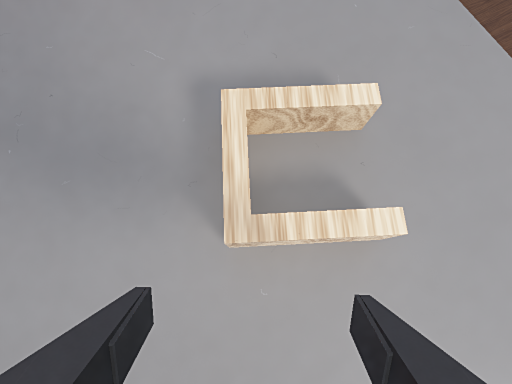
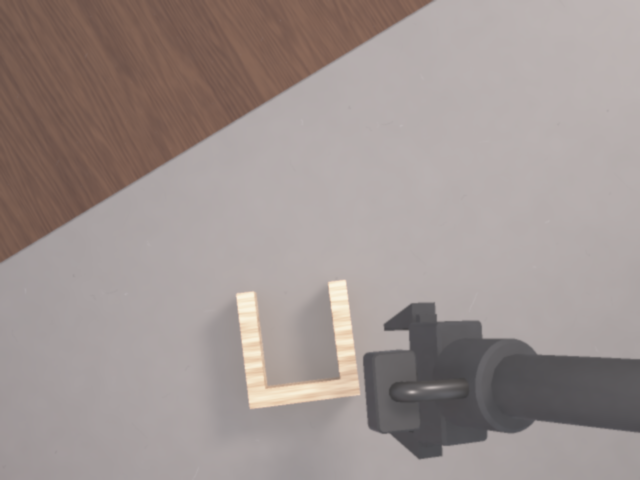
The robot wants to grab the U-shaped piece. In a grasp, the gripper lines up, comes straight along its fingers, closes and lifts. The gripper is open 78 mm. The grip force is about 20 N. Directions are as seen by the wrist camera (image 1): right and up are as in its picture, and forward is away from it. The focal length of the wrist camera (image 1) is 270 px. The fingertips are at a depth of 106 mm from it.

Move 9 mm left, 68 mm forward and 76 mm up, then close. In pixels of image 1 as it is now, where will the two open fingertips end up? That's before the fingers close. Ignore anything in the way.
(178, 143) and (299, 147)

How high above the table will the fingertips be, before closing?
22 mm

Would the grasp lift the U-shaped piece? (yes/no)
yes

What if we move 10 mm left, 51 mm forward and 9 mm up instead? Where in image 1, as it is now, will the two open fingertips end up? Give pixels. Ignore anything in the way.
(169, 252) and (303, 257)

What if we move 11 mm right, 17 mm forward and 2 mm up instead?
(192, 284) and (362, 290)
